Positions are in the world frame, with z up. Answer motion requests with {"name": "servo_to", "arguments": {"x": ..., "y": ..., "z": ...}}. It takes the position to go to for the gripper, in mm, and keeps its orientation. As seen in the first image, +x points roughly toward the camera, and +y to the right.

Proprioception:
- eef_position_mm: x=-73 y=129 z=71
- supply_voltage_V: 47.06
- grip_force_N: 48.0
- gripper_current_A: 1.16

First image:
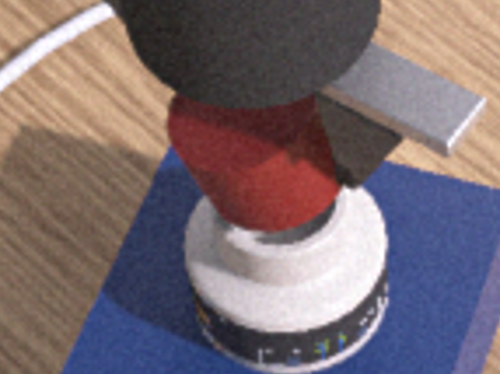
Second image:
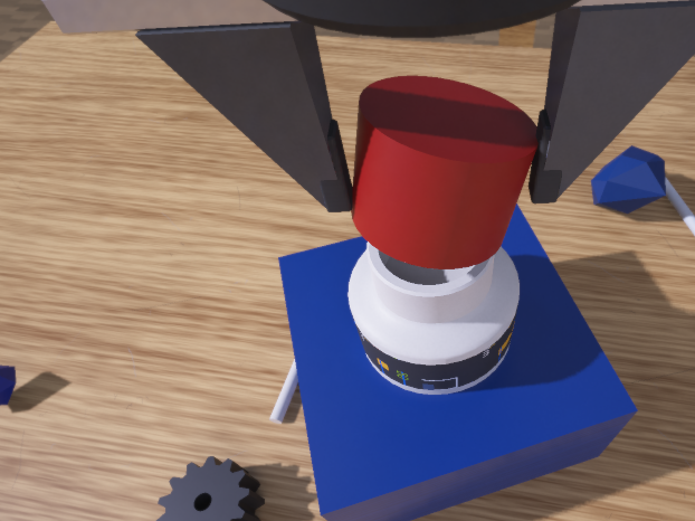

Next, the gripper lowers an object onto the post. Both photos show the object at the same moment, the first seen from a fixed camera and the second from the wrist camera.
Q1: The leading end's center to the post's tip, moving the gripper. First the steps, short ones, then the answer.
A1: Now at x=-73 y=129 z=71
Move by x=1 y=-1 z=-12
x: -73 + 1 = -72
y: 129 - 1 = 128
z: 71 - 12 = 59
Answer: {"name": "servo_to", "arguments": {"x": -72, "y": 128, "z": 59}}
